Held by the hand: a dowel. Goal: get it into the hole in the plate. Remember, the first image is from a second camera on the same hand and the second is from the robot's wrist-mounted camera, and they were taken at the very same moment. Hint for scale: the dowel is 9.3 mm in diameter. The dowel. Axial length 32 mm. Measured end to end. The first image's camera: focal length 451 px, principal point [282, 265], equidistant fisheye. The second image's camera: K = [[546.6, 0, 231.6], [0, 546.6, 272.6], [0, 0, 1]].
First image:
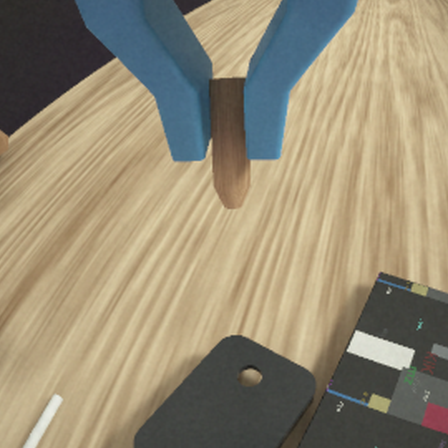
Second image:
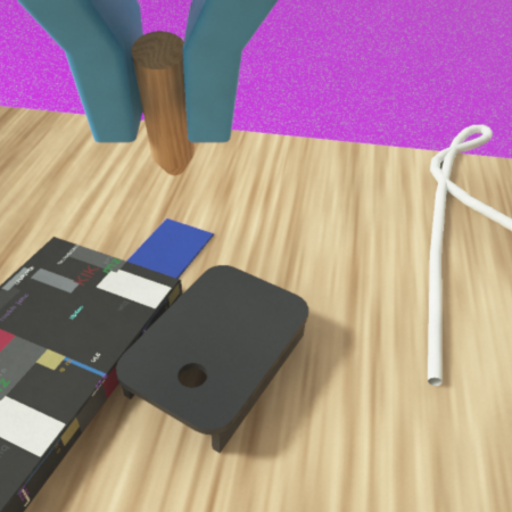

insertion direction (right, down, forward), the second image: [0.00, 0.72, 0.69]
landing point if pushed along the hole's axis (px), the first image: [249, 375]

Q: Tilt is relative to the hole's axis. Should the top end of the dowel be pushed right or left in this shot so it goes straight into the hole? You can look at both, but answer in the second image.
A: Right.

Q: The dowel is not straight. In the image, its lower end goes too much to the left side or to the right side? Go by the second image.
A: right
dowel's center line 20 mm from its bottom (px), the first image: [230, 127]

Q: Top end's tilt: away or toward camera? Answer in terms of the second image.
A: toward

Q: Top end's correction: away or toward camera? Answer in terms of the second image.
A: away
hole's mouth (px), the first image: [249, 375]
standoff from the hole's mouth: 78 mm
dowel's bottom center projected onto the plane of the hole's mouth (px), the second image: [192, 375]
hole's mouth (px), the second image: [192, 375]
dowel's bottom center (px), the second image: [175, 167]
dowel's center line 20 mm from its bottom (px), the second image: [165, 101]
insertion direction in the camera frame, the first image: [0.00, 0.72, 0.69]
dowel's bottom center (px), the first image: [233, 206]
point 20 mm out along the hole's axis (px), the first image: [246, 344]
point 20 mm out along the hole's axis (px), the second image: [189, 335]
